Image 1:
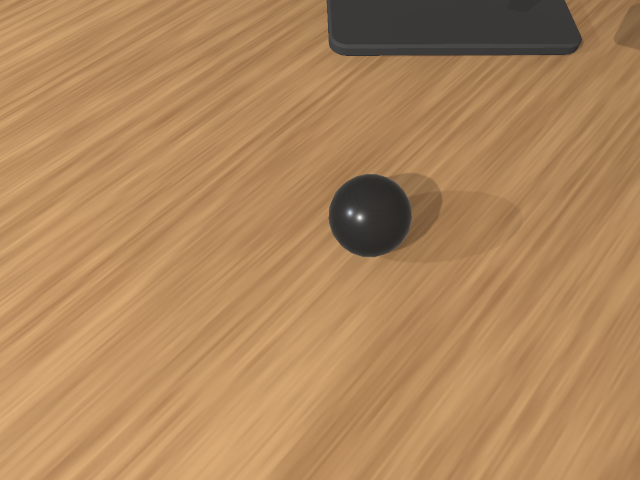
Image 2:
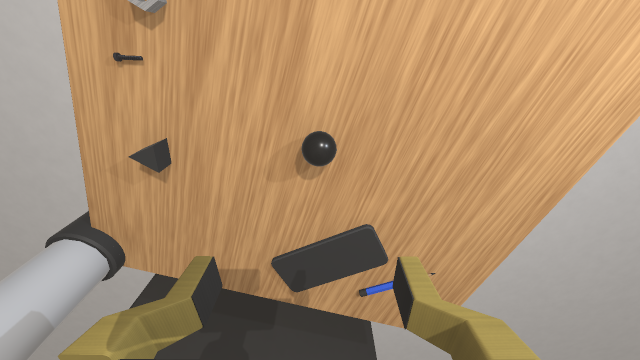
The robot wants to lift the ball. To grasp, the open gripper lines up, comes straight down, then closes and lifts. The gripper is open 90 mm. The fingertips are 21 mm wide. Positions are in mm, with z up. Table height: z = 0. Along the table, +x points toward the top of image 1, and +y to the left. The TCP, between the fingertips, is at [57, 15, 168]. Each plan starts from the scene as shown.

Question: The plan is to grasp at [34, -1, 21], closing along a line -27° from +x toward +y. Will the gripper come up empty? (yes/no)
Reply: yes

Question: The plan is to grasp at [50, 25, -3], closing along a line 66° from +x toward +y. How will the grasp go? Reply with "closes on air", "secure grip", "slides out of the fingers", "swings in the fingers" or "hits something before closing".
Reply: hits something before closing

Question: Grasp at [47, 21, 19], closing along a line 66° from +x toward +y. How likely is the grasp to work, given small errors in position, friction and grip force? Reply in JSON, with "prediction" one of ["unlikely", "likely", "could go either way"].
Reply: {"prediction": "likely"}

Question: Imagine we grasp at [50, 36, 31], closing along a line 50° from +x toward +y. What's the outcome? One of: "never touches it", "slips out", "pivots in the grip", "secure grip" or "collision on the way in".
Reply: slips out

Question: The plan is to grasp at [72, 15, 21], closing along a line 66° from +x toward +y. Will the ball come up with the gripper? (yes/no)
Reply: no

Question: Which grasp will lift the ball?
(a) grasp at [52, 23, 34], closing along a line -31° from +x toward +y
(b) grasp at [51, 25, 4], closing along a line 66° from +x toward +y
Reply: (b)

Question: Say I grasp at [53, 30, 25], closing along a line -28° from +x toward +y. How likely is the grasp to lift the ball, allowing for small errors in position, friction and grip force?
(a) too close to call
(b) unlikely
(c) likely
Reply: a
